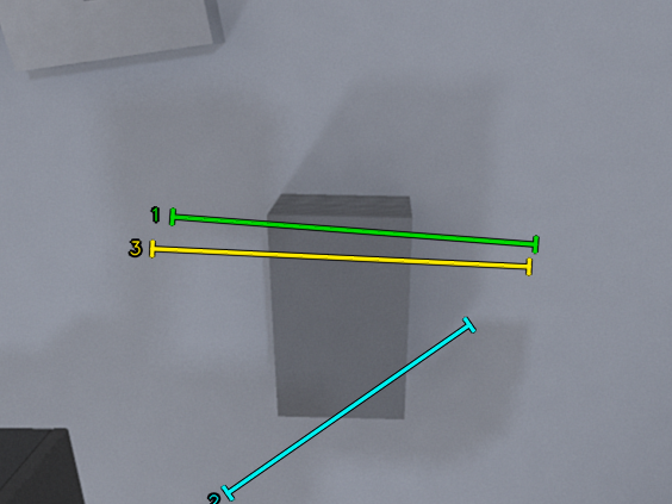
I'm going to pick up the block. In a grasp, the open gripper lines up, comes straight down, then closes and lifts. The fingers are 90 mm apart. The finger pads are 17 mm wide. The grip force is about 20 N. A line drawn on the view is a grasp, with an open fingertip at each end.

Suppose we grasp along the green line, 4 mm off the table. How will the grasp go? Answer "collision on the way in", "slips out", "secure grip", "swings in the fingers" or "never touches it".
secure grip
